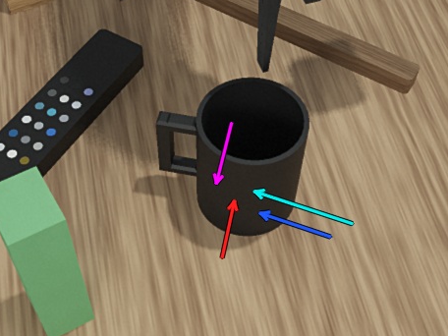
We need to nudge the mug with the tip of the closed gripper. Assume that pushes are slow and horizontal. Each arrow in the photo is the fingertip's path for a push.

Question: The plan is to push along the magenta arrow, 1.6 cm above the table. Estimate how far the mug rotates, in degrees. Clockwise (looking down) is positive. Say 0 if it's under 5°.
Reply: -27
